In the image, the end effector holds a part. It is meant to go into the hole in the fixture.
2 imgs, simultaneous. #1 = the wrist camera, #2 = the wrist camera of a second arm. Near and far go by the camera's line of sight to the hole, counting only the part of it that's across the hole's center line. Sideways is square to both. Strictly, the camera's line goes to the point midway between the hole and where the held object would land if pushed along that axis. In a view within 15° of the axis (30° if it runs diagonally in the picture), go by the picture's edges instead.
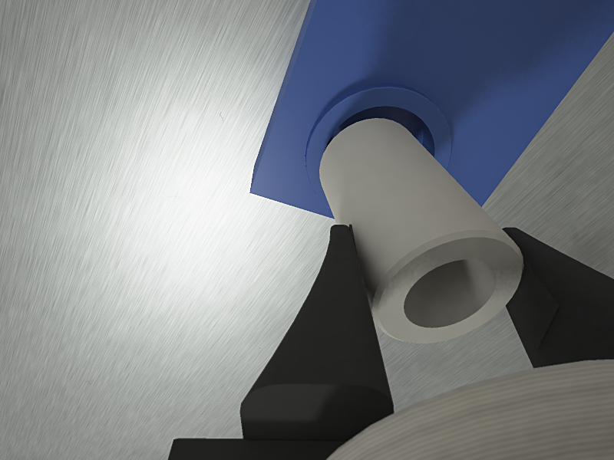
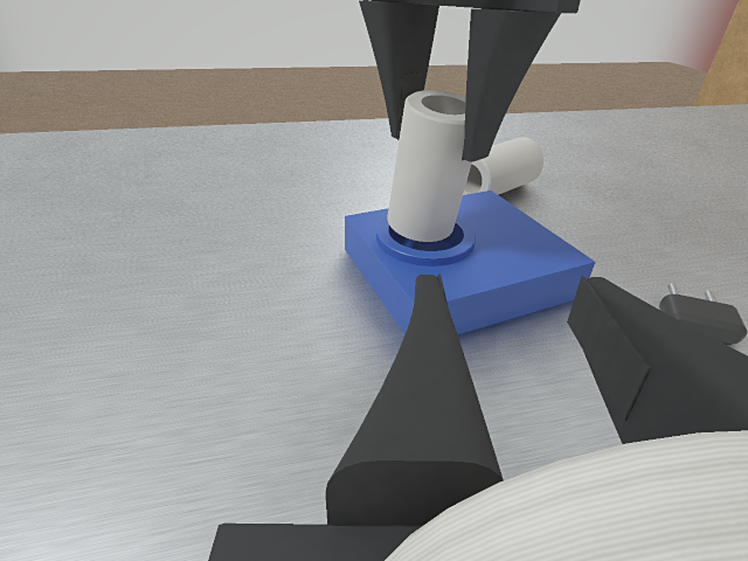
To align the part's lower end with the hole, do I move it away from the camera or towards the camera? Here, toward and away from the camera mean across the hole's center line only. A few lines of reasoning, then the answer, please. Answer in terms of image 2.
Image 2: tip at [420, 221], hole at [425, 231]
Image 1: tip at [369, 167], hole at [378, 161]
Let g be the gap along the axis, d the offset away from image 2's camera, and s the offset to the right in image 2
s ≈ -3.7 mm
In image 2 it looks 5.3 mm out along the axis: 0.87 g + 0.49 d = 5.3
In image 1 it looks 0.5 mm out along the axis: 0.48 g - 0.86 d - 0.17 s = 0.5
Solving: g = 4.6 mm, d = 2.7 mm
So: towards
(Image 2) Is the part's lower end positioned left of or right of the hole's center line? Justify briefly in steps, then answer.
Tip at [420, 221], hole at [425, 231]
Gap along the axis ≈ 4.6 mm
Pushed straight in, it lands at [419, 228]
Its miss has a component of 6.4 px left
Scale that way ≈ 1.72 px/mm
Offset = 6.4 / 1.72 = 3.7 mm
So: left
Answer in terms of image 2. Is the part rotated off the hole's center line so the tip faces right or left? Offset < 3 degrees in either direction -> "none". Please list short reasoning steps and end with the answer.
Tip at [420, 221]
50 mm back along its center line: [437, 140]
If it were straight, that would be at [429, 135]
The difference has a component of 9.0 px right
At about 1.96 px/mm, that's 9.0 / 1.96 = 4.6 mm
Its tail end leans asin(4.6 / 50) = 5° that way, so its tip points left
So: left
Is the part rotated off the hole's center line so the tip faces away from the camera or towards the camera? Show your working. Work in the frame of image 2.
If it were straight, the part would be seen about 62° from end-on
It's seen about 56° from end-on
Its tail end leans 62 - 56 = 6° towards the camera, so its tip points away from the camera
So: away
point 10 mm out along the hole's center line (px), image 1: [383, 173]
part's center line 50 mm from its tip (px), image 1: [420, 249]
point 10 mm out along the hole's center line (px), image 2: [427, 215]
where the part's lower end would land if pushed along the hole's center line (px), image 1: [367, 162]
